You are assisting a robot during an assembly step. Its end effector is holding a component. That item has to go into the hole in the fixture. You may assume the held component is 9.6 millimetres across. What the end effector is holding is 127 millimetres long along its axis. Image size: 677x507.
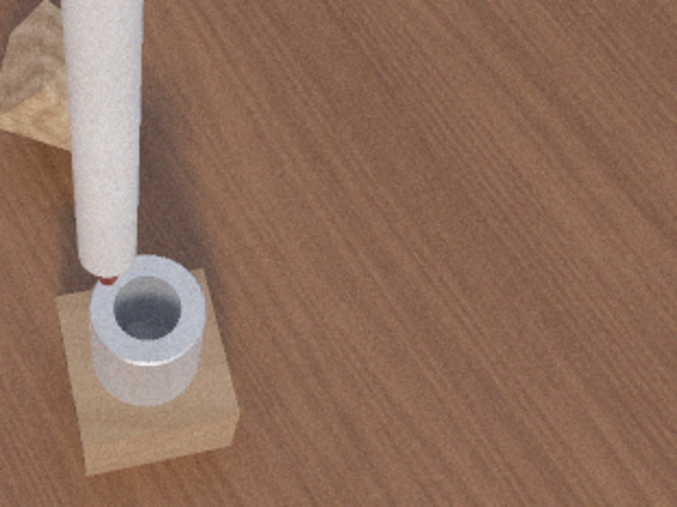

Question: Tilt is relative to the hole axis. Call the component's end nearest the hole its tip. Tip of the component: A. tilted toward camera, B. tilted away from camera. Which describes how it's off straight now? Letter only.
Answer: A

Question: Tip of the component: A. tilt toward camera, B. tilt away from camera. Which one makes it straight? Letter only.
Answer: B

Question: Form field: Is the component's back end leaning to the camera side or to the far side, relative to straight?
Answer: The back end leans 1.9° to the far side.

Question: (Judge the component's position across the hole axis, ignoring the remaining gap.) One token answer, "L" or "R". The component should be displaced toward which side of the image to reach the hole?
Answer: R

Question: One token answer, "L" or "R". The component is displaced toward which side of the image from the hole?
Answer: L

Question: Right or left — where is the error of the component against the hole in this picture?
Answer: Left
